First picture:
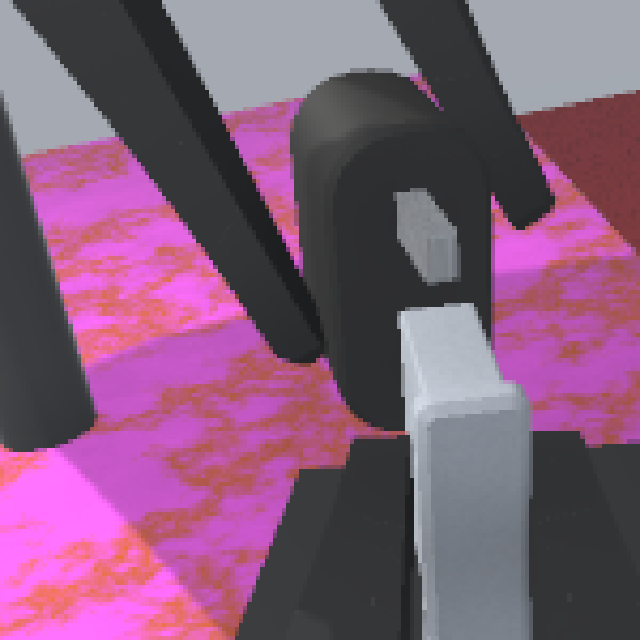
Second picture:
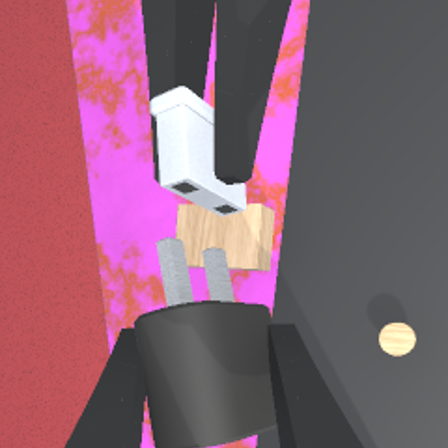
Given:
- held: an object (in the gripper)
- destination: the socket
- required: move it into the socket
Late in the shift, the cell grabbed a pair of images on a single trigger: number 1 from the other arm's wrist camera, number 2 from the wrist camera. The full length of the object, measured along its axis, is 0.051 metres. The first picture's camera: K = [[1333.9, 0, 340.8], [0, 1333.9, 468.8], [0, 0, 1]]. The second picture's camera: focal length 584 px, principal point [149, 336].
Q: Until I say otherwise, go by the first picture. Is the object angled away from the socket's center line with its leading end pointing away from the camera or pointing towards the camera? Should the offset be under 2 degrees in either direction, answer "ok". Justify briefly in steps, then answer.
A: Leading end at [445, 341]
50 mm back along its center line: [369, 216]
If it were straight, that would be at [393, 187]
The difference has a component of 18.2 px away from the camera
At about 5.85 px/mm, that's 18.2 / 5.85 = 3.1 mm
Its rear end leans asin(3.1 / 50) = 4° that way, so its leading end points towards the camera
Answer: towards
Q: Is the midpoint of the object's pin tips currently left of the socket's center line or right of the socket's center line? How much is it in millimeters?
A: right, 3.7 mm
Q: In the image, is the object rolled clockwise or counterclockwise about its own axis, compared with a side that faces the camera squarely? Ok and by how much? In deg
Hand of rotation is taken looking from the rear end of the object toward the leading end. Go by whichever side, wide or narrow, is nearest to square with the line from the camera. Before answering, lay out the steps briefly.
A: Across its leading end, its midline runs from [430, 343] to [461, 339]
Square to the camera, that would run from [432, 349] to [459, 332]
So it's rolled about 27° counterclockwise
Answer: counterclockwise, 27 degrees
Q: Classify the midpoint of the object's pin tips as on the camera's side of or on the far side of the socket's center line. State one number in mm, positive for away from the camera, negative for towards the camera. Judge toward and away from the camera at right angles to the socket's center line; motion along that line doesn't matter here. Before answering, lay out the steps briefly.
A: The first picture: leading end at [445, 341], socket at [441, 426]
The second picture: leading end at [192, 245], socket at [206, 199]
Let g be the gap along the axis, d the offset away from the first picture's camera, and s the offset to the right in the first picture
s ≈ 3.7 mm
In the first picture it looks 10.2 mm out along the axis: 0.56 g - 0.83 d + 0.02 s = 10.2
In the second picture it looks 11.5 mm out along the axis: 0.94 g + 0.33 d + 0.09 s = 11.5
Solving: g = 13.1 mm, d = -3.4 mm
Answer: -3.4
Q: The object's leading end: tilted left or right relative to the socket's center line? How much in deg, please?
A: right, 6 degrees
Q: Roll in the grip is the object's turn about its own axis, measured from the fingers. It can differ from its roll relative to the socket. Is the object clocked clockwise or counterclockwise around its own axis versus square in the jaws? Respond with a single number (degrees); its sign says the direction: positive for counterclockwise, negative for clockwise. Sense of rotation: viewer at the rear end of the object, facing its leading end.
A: 31
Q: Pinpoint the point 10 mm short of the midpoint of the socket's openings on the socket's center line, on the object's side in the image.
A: [428, 384]
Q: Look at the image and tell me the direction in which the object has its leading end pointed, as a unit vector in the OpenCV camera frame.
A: [0.18, 0.48, -0.86]
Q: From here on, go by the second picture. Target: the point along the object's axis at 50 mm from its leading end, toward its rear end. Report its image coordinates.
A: [226, 431]
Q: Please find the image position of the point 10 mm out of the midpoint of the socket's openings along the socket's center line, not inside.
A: [208, 234]
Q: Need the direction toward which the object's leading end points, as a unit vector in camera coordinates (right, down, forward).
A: [-0.17, -0.98, 0.11]
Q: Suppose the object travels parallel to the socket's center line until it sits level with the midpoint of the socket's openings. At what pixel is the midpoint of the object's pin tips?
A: [189, 198]
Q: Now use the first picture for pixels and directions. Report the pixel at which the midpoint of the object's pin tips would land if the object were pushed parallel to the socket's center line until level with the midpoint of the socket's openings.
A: [464, 394]
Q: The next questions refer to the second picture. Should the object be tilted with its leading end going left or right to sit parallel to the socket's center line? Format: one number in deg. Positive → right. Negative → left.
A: 6
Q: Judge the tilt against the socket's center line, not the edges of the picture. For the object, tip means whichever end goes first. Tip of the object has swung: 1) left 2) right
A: 1
